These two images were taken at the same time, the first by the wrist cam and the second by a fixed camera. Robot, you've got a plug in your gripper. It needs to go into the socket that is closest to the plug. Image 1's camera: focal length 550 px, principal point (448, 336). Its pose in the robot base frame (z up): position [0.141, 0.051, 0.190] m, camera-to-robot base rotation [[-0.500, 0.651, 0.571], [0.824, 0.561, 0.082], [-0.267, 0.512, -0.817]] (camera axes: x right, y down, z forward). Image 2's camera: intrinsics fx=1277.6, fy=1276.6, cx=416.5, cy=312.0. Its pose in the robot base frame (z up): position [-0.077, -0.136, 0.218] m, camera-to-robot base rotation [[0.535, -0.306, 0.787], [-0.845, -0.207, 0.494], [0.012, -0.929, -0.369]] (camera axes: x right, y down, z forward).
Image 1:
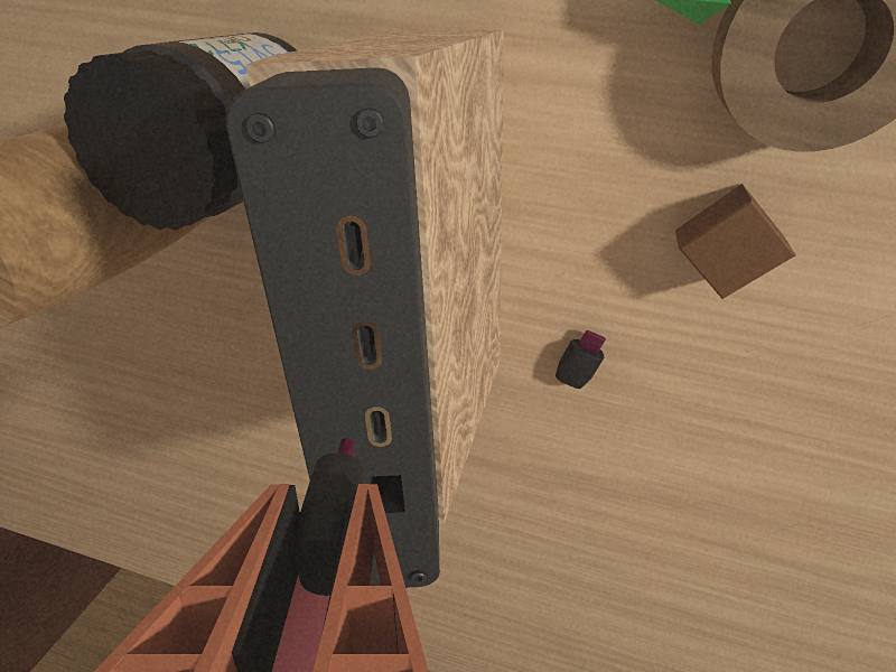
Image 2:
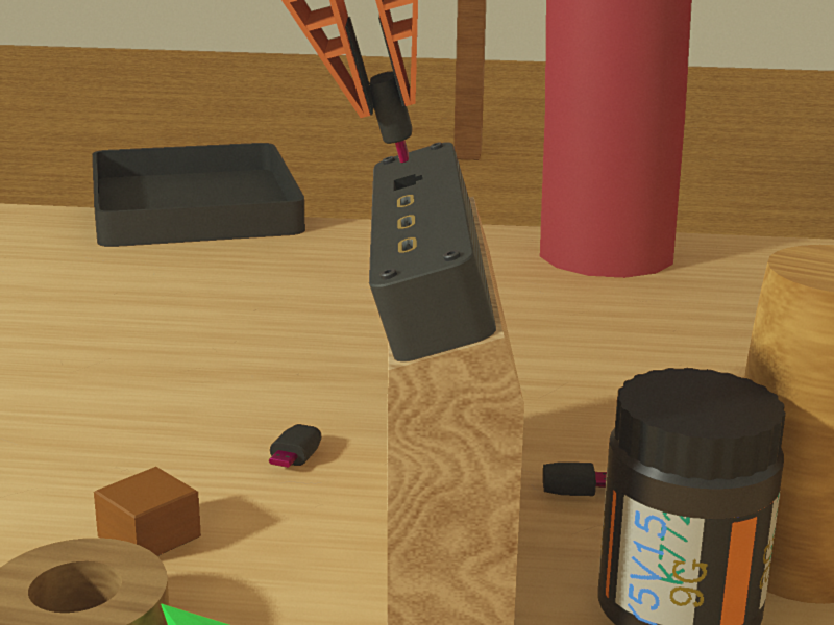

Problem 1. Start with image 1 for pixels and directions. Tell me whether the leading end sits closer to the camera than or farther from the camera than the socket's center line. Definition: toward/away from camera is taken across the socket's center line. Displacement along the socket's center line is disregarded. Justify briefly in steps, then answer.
Image 1: leading end at (348, 455), socket at (378, 427)
Image 2: leading end at (404, 158), socket at (405, 201)
Let g be the gap along the axis, d the offset away from image 1's camera, and s the offset to the right in image 1
s ≈ -5.0 mm
In image 1 it looks 5.5 mm out along the axis: 0.66 g + 0.75 d + 0.02 s = 5.5
In image 2 it looks 11.6 mm out along the axis: 0.96 g + 0.27 d + 0.08 s = 11.6
Solving: g = 13.8 mm, d = -4.7 mm
Final answer: closer

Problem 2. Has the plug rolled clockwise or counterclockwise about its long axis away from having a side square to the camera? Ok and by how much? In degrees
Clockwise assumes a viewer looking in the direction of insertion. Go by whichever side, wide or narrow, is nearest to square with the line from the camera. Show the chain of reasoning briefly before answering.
Across its leading end, its midline runs from (341, 455) to (355, 455)
Square to the camera, that would run from (341, 453) to (355, 456)
So it's rolled about 15° counterclockwise
Final answer: counterclockwise, 15 degrees

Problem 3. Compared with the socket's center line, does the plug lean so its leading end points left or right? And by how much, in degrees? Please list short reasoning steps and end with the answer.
Leading end at (348, 455)
20 mm back along its center line: (327, 545)
If it were straight, that would be at (332, 548)
The difference has a component of 5.2 px left
At about 6.74 px/mm, that's 5.2 / 6.74 = 0.8 mm
Its back end leans asin(0.8 / 20) = 2° that way, so its leading end points right
Final answer: right, 2 degrees

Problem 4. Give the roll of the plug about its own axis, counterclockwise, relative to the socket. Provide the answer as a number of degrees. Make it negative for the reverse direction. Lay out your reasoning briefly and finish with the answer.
Across its leading end, its midline runs from (341, 455) to (355, 455)
Matched to the socket, that would run from (341, 455) to (355, 454)
So it's rolled about 2° clockwise
Final answer: -2
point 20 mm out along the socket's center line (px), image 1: (370, 501)
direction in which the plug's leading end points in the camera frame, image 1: [0.00, -0.49, 0.87]
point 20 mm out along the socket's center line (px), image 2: (385, 137)
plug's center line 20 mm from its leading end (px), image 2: (386, 91)
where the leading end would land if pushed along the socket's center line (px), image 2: (418, 202)
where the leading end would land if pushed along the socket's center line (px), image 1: (356, 407)

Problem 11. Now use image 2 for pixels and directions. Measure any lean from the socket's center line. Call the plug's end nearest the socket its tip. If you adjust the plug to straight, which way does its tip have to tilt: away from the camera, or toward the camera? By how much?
Toward the camera, 2 degrees

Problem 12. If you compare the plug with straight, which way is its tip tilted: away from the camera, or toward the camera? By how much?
Away from the camera, 2 degrees

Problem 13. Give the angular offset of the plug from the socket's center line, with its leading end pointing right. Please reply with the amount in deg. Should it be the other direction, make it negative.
-2

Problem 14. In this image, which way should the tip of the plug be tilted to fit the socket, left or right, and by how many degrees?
Right, 2 degrees
